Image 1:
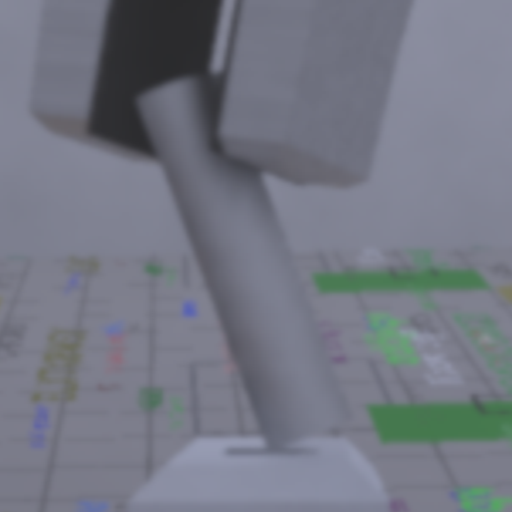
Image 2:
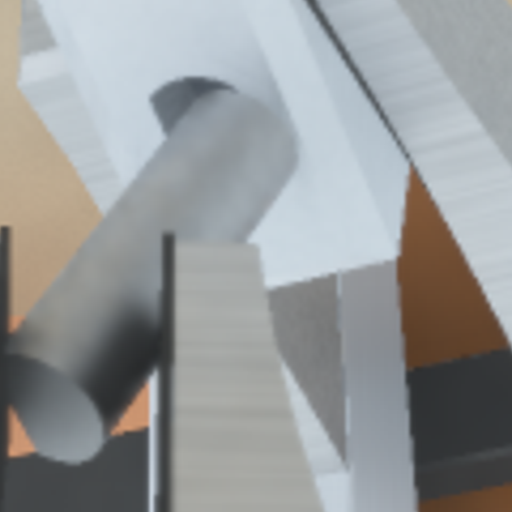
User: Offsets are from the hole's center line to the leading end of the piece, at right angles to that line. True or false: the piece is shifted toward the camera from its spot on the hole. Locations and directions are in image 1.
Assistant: True
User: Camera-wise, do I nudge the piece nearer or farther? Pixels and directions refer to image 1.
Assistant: farther
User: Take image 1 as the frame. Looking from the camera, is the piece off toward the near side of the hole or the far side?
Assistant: Near side
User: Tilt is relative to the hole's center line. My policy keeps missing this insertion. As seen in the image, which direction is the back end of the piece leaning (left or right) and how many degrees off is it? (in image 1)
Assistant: Left, 21 degrees
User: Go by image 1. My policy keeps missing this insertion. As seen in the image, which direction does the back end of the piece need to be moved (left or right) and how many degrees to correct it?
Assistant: Right, 21 degrees
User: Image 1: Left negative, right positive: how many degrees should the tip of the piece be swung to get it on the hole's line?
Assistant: -21°
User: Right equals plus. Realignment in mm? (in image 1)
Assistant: -3 mm
